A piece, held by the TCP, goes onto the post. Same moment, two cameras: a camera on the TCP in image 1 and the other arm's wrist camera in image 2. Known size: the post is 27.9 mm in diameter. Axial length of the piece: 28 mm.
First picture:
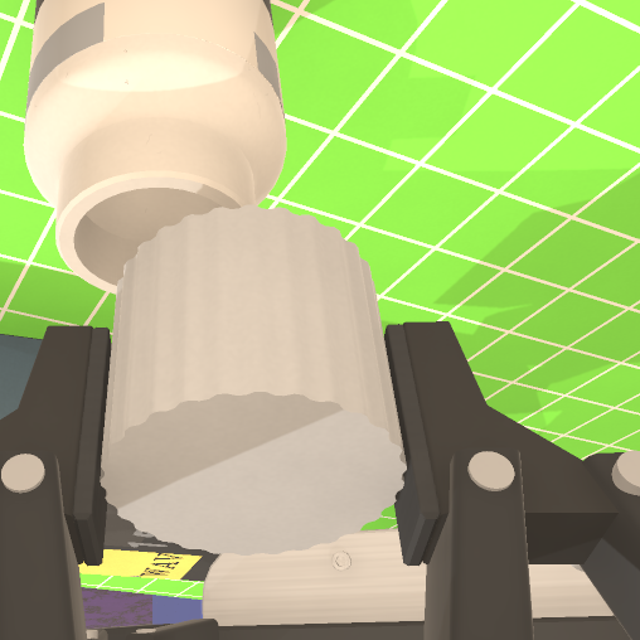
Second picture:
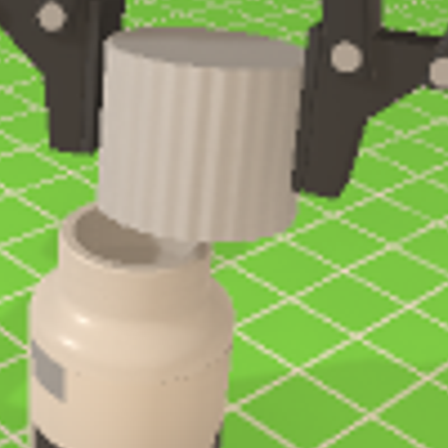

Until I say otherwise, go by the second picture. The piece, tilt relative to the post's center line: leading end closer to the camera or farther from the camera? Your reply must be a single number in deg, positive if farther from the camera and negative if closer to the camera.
-9
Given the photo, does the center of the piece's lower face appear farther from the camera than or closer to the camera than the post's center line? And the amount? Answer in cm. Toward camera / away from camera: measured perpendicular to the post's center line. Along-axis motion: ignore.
Closer, 0.57 cm
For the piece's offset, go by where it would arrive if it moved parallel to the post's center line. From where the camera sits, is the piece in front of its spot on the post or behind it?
in front
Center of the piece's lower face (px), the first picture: (244, 304)
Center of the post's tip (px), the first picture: (157, 244)
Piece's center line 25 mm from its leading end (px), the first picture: (250, 461)
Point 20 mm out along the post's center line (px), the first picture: (159, 369)
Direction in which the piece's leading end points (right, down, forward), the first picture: [0.02, -0.76, 0.65]
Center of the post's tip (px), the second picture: (136, 231)
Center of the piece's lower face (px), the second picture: (196, 206)
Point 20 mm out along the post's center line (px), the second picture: (142, 130)
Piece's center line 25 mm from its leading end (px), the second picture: (209, 64)
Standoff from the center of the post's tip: 0.90 cm
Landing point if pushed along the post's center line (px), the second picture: (192, 251)
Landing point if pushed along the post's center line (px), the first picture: (240, 251)
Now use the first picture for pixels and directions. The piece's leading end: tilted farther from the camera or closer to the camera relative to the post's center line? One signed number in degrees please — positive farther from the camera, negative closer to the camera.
9
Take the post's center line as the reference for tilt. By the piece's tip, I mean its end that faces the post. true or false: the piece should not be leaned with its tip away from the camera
true
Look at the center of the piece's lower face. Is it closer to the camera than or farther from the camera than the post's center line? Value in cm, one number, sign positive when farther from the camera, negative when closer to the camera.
0.25
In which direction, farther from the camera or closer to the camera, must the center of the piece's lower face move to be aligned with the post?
Closer
